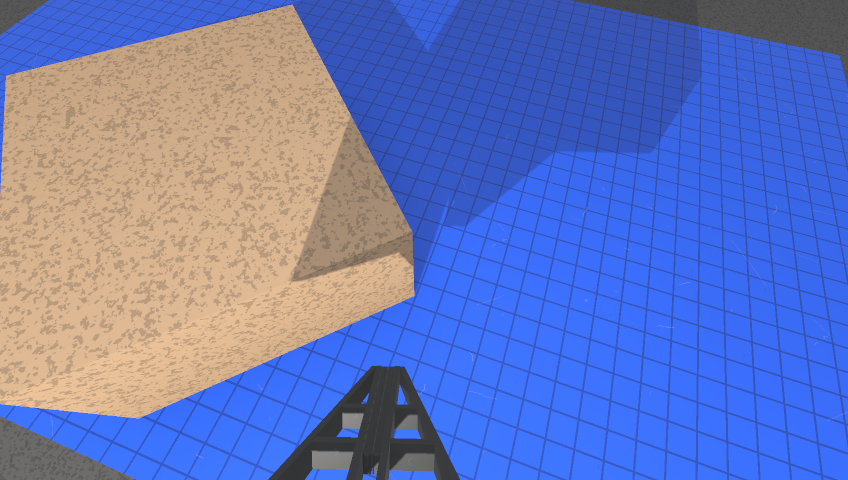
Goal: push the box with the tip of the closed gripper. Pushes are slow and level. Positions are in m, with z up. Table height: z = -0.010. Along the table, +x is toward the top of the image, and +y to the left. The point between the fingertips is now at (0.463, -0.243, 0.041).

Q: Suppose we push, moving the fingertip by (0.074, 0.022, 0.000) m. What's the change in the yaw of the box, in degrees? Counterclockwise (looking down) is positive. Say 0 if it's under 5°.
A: 17

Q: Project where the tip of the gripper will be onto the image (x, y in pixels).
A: (341, 178)

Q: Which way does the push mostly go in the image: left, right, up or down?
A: up

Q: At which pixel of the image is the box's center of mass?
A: (222, 192)

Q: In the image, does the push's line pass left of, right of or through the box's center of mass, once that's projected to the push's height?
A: Right of it

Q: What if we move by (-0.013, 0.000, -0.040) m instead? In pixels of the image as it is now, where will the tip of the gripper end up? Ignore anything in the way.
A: (394, 426)

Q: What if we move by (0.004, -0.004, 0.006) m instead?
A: (402, 356)

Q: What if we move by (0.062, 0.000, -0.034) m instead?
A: (399, 245)

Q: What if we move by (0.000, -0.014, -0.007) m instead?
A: (433, 377)

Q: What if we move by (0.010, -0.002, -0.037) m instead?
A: (401, 364)

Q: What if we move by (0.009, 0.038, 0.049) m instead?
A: (185, 289)

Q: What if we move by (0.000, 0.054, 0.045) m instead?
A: (105, 336)
